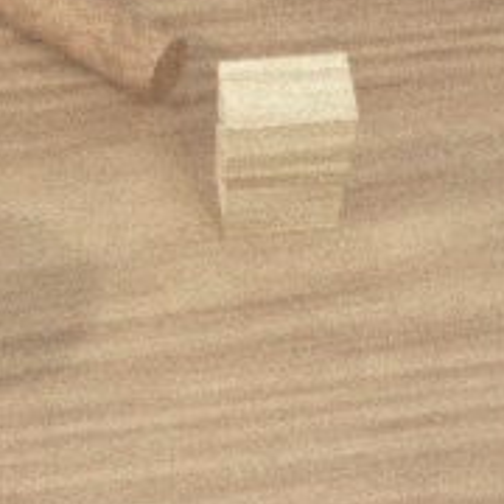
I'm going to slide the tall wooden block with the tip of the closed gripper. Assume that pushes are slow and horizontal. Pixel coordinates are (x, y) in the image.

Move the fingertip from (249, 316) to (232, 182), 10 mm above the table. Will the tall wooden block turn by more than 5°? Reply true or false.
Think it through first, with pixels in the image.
In the image, it goes mostly up.
The center of mass is at (281, 149). Projected to the push's height, it's at (277, 186).
The push's line passes left of the center of mass.
Pushing up, left of the center of mass, turns it clockwise.
Answer: true
